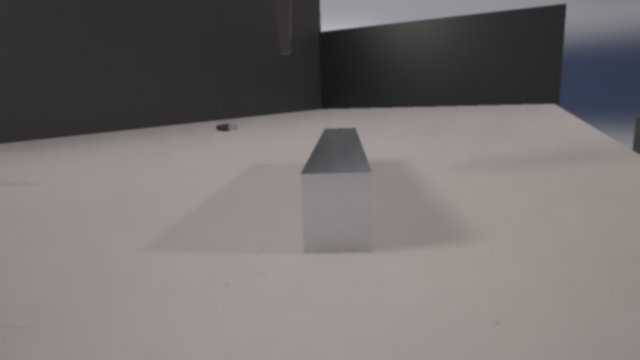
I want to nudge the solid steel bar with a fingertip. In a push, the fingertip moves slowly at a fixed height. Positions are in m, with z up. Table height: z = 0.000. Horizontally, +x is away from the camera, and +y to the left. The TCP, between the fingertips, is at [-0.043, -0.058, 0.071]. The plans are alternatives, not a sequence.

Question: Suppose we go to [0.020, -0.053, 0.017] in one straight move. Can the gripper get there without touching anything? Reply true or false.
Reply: true

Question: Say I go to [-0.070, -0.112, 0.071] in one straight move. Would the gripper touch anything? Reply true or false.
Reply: false

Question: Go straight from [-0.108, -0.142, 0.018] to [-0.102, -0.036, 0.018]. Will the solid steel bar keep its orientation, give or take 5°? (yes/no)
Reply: no

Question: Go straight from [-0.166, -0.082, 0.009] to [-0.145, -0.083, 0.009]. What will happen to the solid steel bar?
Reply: It slides along with almost no turn.

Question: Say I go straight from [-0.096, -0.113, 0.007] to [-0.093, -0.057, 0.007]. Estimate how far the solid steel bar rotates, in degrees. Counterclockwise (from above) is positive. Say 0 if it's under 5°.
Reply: -26

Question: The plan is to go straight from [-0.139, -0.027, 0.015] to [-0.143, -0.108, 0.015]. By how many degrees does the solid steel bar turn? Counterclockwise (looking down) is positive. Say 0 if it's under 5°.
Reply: 21
